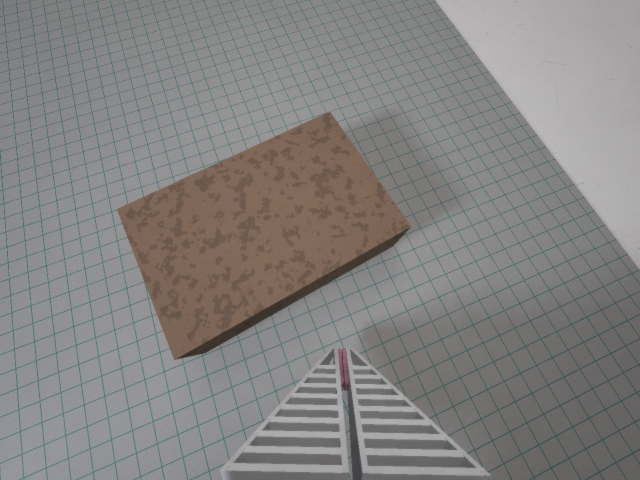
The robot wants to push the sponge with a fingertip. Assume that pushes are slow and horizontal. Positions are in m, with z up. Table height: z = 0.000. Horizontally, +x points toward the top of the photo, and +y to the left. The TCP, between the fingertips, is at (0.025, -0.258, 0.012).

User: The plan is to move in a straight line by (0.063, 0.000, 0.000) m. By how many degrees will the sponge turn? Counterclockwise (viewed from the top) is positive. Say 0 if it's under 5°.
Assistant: 26
